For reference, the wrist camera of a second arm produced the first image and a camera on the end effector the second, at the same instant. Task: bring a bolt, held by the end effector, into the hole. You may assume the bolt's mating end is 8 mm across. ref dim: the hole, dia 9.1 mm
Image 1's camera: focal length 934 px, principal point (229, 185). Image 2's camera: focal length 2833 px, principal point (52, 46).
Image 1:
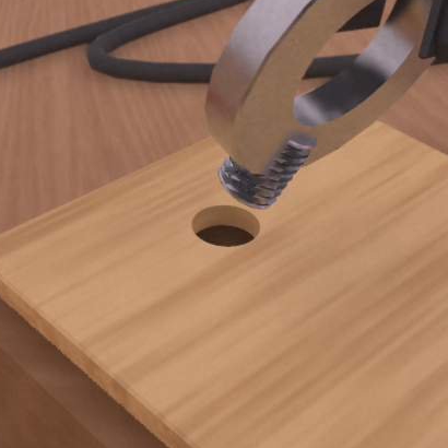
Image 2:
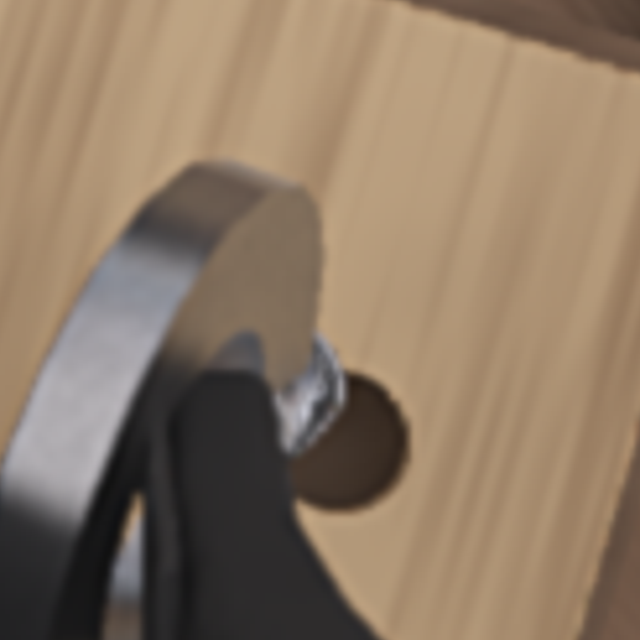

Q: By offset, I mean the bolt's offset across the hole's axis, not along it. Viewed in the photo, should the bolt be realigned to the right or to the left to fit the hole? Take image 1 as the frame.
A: Left
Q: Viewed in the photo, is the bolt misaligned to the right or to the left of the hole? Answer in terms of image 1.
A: Right
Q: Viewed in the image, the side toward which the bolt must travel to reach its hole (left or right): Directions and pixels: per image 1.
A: Left
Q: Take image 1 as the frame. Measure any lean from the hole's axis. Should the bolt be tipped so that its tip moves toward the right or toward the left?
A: Its tip should move toward the right.
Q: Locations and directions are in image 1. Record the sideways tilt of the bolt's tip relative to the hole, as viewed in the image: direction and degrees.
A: Left, 27°
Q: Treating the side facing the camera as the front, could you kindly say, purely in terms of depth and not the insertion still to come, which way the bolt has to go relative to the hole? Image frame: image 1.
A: Toward the back
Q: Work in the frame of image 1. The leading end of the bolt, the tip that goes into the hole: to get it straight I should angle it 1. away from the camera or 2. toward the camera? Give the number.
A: 1
